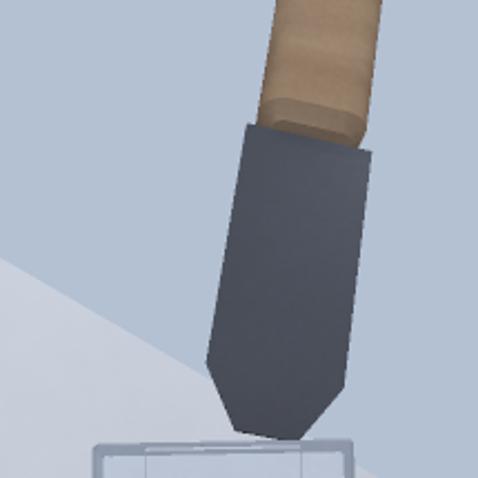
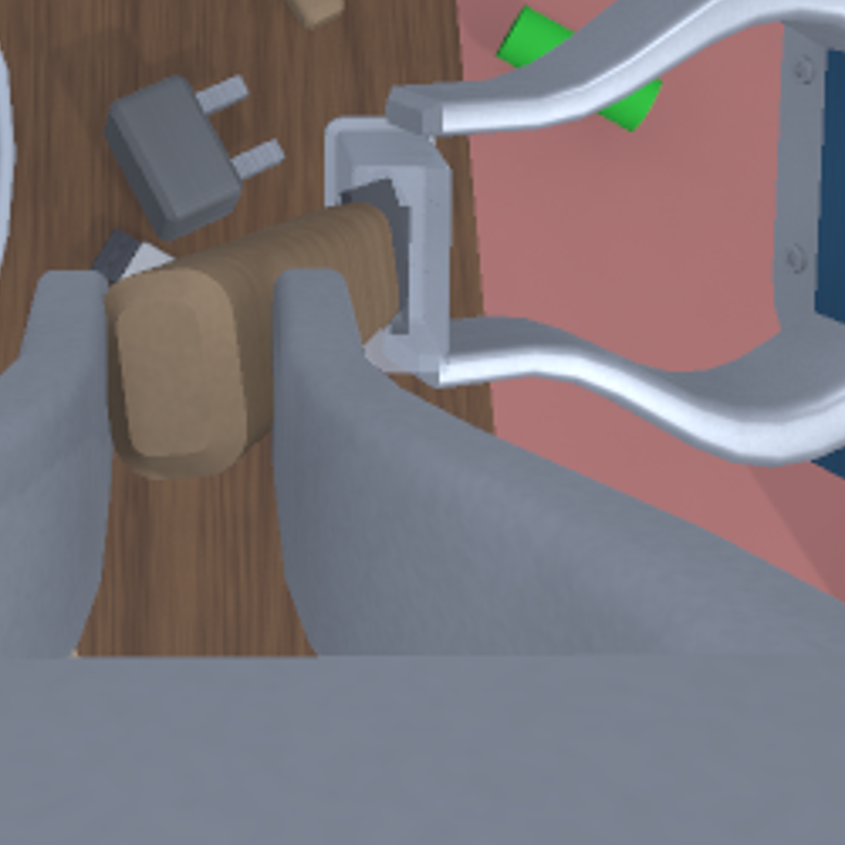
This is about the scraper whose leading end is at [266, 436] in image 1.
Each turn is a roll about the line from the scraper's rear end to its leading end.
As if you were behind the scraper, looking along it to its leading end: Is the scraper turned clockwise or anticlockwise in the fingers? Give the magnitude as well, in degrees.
Anticlockwise, 7°

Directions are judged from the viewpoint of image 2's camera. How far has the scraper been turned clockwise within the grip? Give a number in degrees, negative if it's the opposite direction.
-7

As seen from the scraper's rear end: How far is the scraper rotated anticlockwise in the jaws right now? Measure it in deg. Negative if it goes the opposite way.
+7

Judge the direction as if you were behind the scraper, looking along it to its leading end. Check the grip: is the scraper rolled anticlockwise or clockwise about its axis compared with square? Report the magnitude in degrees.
Anticlockwise, 7°
